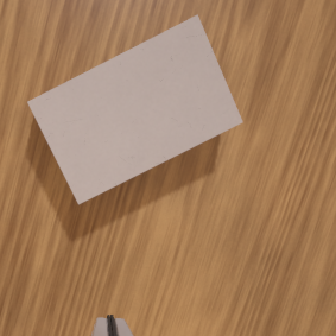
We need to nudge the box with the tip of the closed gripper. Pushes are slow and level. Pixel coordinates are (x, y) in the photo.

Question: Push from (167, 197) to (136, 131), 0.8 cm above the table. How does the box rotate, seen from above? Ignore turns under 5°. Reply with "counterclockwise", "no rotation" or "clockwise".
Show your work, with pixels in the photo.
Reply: In the photo, it goes mostly up.
The center of mass is at (132, 116).
The push's line passes through the center of mass.
Pushing up, through the center of mass, slides it with almost no turn.
Answer: no rotation
